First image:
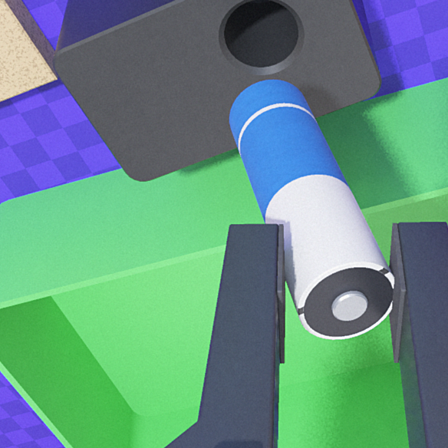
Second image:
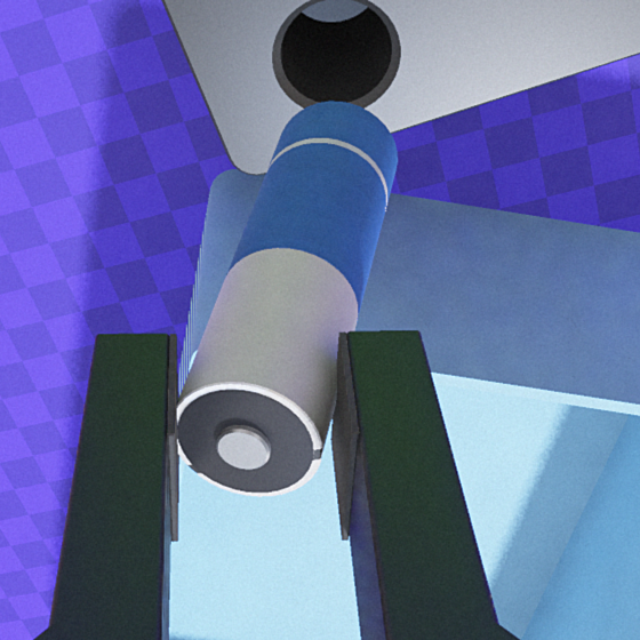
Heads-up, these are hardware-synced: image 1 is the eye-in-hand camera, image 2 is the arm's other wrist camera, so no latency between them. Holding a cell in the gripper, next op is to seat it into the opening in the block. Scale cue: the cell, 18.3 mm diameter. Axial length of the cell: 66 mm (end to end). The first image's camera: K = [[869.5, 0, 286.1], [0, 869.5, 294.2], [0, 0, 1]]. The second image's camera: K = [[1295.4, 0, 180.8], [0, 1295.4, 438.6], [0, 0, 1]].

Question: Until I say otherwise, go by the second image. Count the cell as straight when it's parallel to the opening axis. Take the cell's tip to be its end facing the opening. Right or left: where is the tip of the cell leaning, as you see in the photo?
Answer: right
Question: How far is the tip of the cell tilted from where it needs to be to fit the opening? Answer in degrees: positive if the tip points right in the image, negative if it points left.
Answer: +10.5°
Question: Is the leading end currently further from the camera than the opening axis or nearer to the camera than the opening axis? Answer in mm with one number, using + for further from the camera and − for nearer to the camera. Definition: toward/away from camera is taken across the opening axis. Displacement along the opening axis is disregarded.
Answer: 0
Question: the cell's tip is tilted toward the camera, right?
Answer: yes
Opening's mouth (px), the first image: (261, 37)
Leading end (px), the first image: (268, 115)
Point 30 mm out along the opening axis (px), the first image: (266, 102)
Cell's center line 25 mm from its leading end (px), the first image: (294, 176)
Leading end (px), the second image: (337, 154)
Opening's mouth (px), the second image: (336, 56)
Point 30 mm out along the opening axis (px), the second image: (338, 140)
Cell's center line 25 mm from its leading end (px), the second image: (307, 248)
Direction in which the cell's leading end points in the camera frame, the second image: [0.25, -0.67, 0.69]
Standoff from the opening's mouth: 35 mm
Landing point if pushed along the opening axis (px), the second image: (334, 55)
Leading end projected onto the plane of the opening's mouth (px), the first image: (262, 37)
